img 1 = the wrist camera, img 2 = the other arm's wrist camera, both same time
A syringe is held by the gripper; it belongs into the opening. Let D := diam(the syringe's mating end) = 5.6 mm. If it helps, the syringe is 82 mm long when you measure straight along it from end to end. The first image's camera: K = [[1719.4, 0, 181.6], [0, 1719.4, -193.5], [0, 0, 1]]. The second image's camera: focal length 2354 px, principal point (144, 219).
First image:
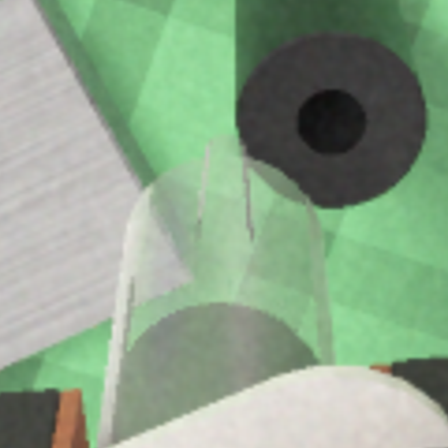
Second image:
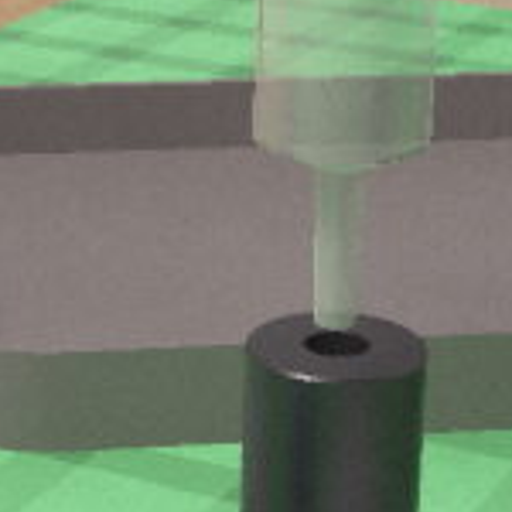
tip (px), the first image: (226, 153)
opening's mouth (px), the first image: (331, 122)
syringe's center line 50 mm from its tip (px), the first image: (220, 421)
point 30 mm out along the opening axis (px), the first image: (348, 252)
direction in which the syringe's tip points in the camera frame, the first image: [0.03, -0.22, 0.97]
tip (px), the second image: (335, 322)
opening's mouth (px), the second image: (336, 344)
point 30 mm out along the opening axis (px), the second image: (347, 94)
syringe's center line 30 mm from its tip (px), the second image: (345, 58)
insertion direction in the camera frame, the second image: [-0.01, 0.94, 0.33]
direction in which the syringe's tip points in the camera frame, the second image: [-0.01, 0.94, 0.33]
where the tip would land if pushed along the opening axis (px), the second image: (332, 383)
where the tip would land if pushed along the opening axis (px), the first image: (226, 125)
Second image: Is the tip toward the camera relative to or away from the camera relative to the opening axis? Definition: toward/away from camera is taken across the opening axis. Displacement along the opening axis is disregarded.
toward
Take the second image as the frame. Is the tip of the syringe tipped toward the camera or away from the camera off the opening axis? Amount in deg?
0°
